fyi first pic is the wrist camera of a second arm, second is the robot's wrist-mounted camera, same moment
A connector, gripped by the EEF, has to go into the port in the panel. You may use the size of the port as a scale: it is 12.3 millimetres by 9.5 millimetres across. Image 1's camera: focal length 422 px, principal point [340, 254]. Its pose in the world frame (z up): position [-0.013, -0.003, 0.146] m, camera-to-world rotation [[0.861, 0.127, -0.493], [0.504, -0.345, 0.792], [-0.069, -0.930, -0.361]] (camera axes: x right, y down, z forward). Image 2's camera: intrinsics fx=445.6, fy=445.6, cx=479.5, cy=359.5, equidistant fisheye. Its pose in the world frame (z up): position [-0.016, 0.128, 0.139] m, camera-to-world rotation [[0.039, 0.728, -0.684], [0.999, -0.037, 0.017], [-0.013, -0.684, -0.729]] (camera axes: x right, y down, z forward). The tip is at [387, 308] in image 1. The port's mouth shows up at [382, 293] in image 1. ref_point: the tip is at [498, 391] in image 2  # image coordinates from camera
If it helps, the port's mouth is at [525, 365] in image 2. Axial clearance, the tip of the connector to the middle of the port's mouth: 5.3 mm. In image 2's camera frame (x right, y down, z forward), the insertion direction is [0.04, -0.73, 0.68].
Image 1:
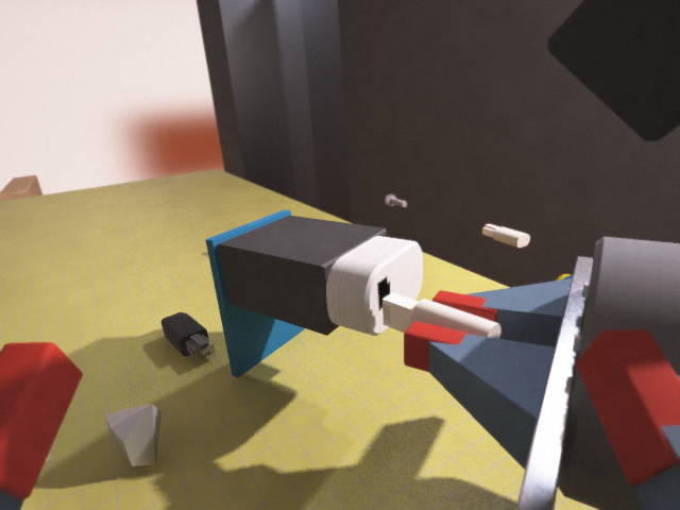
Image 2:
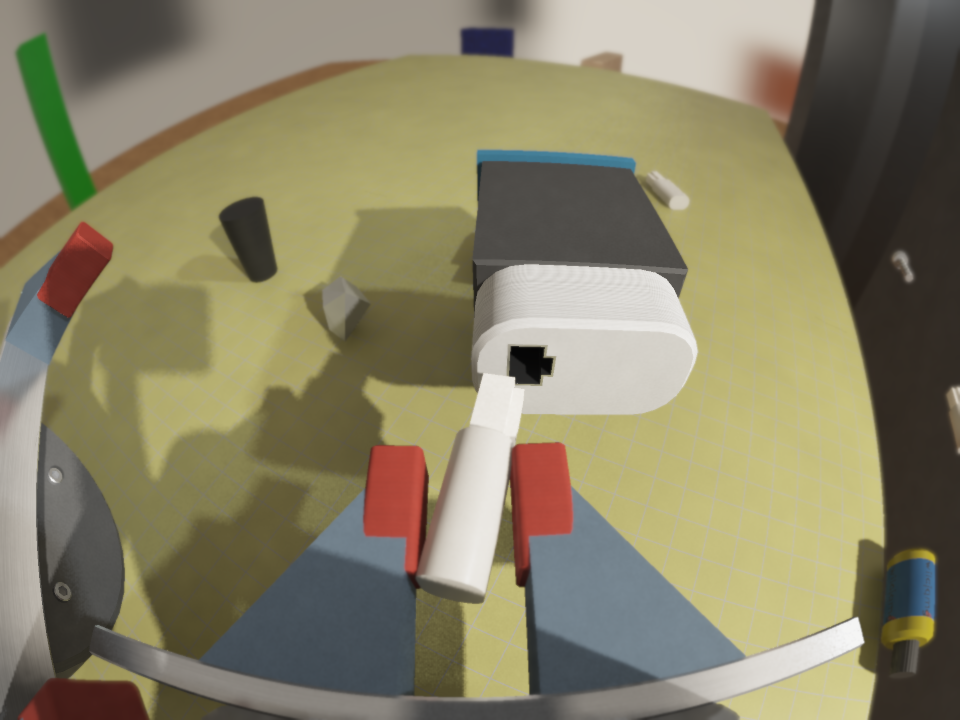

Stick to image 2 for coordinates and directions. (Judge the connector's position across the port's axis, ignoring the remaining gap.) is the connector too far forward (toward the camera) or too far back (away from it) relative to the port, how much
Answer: too far back, 3 mm

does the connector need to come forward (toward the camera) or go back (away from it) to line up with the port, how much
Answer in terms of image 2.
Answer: forward, 3 mm

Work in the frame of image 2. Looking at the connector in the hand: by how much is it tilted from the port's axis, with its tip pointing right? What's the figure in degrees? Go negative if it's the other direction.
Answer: 9

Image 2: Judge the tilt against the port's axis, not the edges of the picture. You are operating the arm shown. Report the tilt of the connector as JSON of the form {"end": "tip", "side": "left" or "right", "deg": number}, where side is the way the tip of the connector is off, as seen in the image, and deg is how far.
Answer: {"end": "tip", "side": "right", "deg": 9}

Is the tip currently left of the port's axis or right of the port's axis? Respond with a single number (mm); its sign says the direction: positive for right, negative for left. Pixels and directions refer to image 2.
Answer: -6

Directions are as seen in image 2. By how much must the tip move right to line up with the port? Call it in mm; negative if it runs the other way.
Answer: 6
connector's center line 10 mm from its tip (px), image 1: [407, 316]
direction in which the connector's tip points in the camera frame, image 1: [-0.71, -0.21, 0.67]
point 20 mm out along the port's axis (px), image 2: [528, 442]
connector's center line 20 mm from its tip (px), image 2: [480, 471]
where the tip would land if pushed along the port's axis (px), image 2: [499, 373]
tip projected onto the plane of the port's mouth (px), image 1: [376, 305]
